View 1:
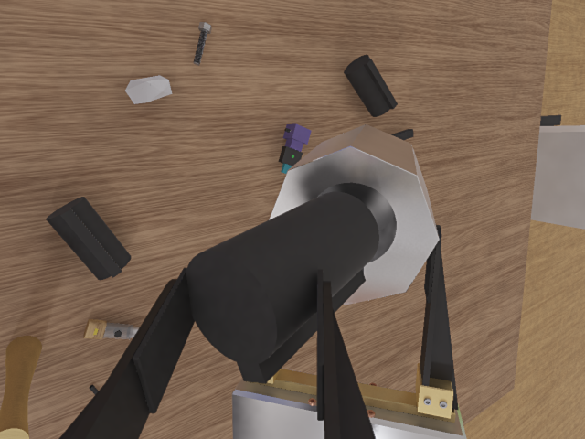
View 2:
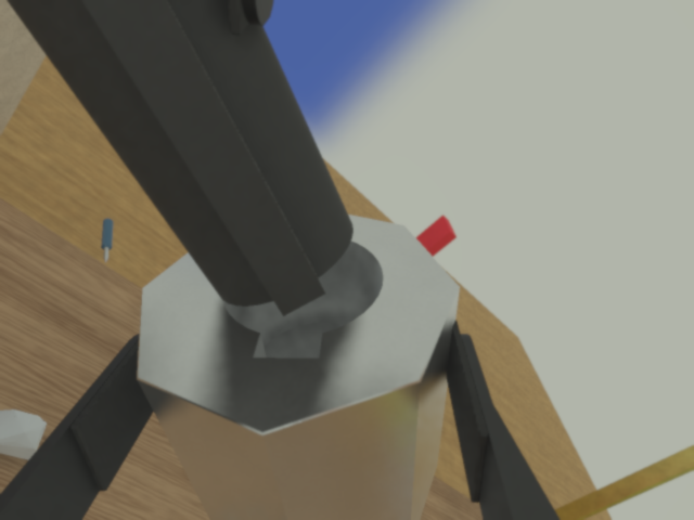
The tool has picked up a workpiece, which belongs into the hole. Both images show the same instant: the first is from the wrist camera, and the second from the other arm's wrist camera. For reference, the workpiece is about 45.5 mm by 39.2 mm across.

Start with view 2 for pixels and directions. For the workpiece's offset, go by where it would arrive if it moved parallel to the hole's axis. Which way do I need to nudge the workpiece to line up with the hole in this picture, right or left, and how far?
Right, 4.0 mm

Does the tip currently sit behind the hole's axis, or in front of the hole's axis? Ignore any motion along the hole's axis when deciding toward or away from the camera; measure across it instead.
Behind

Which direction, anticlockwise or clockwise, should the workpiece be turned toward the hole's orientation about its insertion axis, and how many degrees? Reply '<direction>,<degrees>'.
clockwise,22

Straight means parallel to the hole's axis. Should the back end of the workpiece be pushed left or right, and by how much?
Right, 18°

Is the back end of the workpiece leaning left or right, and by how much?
Left, 18°

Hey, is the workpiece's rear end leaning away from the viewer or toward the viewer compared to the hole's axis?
Away
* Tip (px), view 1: (340, 231)
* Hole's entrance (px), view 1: (350, 225)
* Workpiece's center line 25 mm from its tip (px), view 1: (313, 250)
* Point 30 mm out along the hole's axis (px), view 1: (342, 251)
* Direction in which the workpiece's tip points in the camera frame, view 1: [0.56, -0.28, 0.78]
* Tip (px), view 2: (284, 253)
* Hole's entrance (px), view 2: (303, 278)
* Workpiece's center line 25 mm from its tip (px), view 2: (236, 170)
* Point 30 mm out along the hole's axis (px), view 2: (288, 177)
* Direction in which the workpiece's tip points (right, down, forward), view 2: [0.37, 0.77, 0.51]
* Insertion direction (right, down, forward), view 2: [0.06, 0.81, 0.58]
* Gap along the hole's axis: 8.4 mm
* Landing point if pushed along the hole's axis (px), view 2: (288, 278)
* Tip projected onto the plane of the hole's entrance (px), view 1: (342, 225)

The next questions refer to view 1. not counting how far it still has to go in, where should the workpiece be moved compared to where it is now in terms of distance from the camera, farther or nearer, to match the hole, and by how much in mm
nearer, 1.3 mm

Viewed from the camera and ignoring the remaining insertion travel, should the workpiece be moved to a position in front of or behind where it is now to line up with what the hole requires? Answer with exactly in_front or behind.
in_front

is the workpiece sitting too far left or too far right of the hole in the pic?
too far left

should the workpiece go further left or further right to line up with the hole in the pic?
further right
